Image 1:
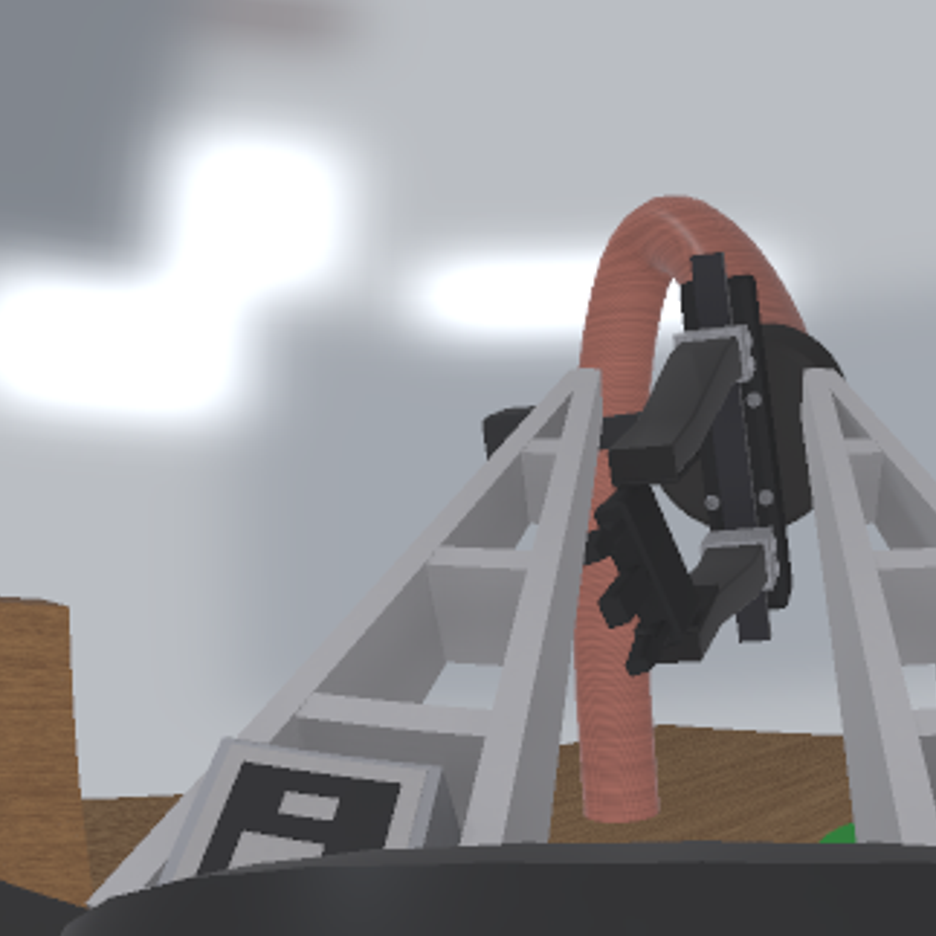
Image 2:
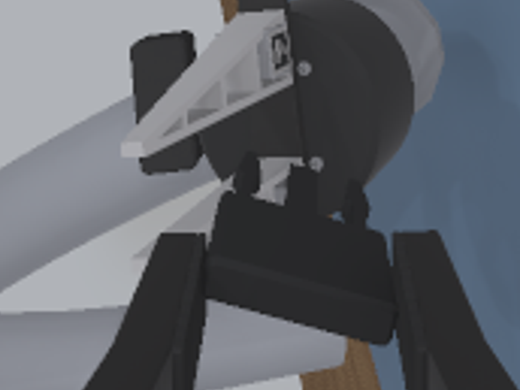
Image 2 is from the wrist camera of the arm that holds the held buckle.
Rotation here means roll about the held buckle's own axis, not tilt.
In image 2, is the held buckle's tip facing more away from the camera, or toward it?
Away
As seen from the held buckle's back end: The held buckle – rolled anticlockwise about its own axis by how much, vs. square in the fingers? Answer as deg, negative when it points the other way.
-15
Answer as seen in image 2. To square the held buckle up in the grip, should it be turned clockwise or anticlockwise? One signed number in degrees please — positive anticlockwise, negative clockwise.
15
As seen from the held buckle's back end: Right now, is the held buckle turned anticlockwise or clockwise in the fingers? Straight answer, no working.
Clockwise
